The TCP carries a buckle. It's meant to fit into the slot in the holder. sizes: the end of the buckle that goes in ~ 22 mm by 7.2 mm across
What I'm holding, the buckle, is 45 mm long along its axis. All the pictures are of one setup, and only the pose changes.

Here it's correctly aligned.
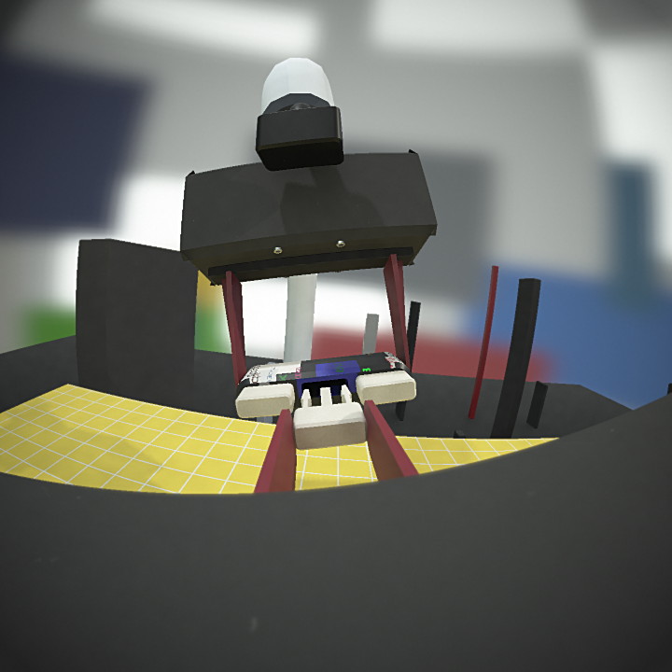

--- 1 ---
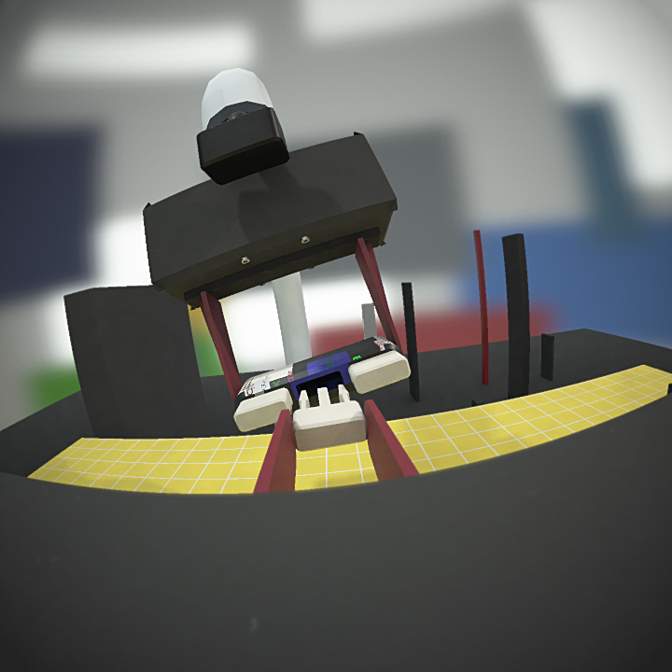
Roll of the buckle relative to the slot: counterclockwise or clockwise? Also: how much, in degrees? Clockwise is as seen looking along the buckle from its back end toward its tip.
9.9° clockwise

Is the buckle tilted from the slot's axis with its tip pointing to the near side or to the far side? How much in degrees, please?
0.5° to the near side

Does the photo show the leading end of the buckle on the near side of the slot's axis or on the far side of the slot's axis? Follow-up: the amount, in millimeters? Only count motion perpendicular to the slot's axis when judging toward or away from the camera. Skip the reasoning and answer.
2.3 mm to the far side

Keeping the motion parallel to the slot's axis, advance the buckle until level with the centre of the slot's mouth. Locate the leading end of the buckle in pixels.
(322, 389)

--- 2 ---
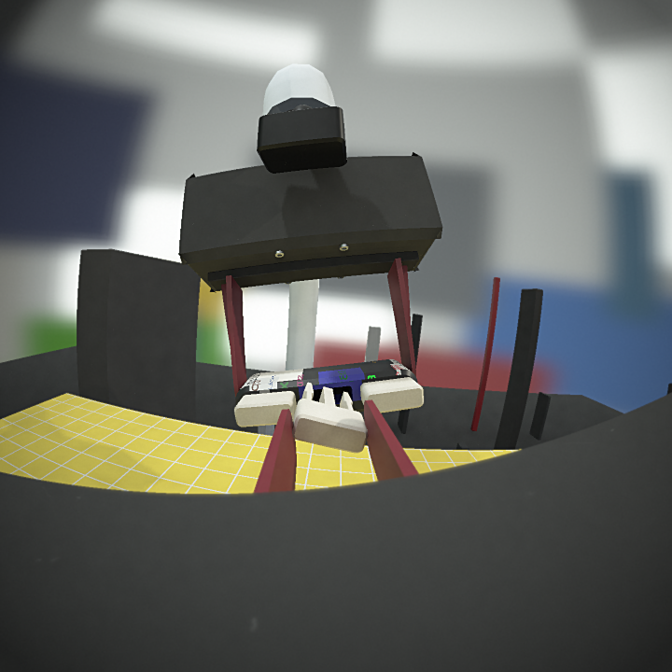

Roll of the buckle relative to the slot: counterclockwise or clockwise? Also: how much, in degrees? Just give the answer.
21.7° clockwise

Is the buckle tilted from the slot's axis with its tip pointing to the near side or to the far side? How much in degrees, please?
2.4° to the near side

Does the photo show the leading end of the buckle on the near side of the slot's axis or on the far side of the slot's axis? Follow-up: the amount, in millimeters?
1.6 mm to the near side

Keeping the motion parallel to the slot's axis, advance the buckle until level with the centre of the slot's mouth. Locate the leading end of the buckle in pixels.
(325, 393)
